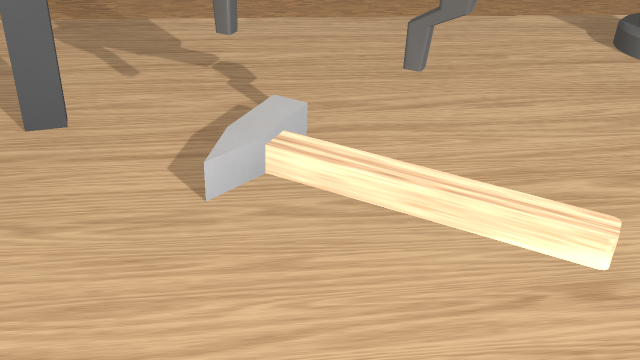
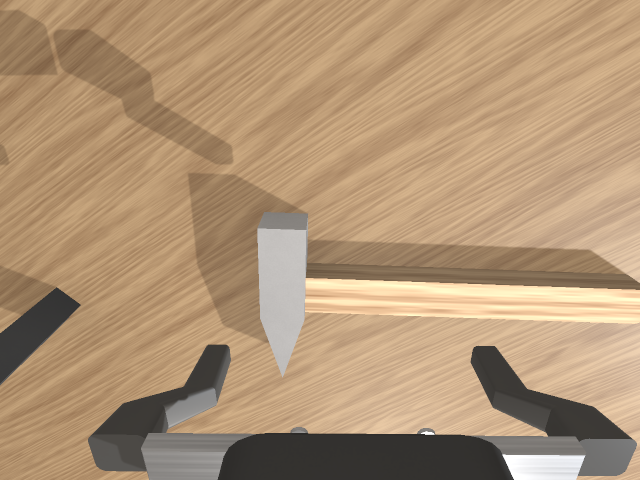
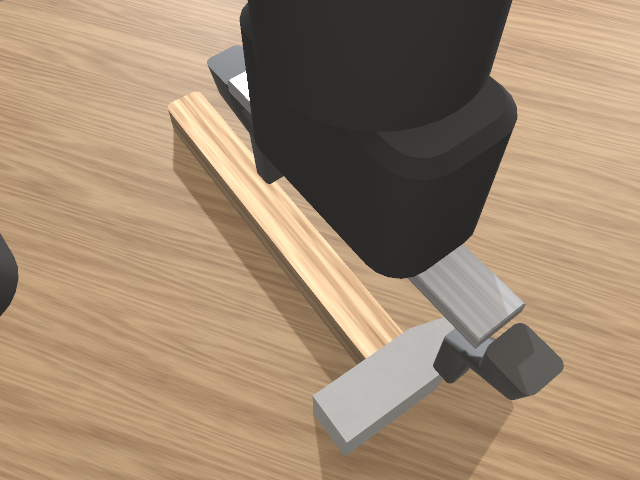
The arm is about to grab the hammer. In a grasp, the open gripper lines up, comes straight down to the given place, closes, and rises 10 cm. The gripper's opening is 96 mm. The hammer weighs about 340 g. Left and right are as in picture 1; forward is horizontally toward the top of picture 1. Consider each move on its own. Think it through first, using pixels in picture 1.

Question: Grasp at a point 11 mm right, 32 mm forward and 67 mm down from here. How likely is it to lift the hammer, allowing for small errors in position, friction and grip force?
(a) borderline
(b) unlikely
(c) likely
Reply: Open fingertips: [260, 119] and [406, 154]
Their height above the table: 5 mm
Way in: clear.
The fingers overlap it by 19 mm from their tips.
They only catch its edge, so the first finger pushes it aside.
Answer: b

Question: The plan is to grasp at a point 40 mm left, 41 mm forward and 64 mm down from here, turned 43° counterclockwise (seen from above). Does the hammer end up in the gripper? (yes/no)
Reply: Open fingertips: [168, 130] and [322, 114]
Their height above the table: 8 mm
Way in: clear.
The fingers overlap it by 16 mm from their tips.
They only catch its edge, so the first finger pushes it aside.
Answer: no

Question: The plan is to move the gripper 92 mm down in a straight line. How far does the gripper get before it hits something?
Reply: Path of the gripper's tip: [315, 48] to [310, 200]
Height above the table: 71 mm to -21 mm
After 55 mm, a finger hits the hammer at [409, 169].
Answer: About 55 mm

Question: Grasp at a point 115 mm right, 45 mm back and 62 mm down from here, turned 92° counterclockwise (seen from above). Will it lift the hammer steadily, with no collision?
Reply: Open fingertips: [524, 257] and [548, 162]
Their height above the table: 9 mm
Way in: clear.
The fingers overlap it by 8 mm from their tips.
Width at the pads: 20 mm
Once gripped, the pads press on it head-on.
Weight: about 340 g
Center of mass: [277, 145], 144 mm horizontally from the middle of where it's gripped
That's more twist than the pads can resist.
Answer: No.

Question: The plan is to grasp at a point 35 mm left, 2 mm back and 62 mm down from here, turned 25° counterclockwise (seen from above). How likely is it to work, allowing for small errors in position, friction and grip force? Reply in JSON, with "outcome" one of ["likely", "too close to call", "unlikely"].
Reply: Open fingertips: [162, 152] and [335, 156]
Their height above the table: 9 mm
Way in: a finger hits the hammer at [338, 148].
Answer: {"outcome": "unlikely"}
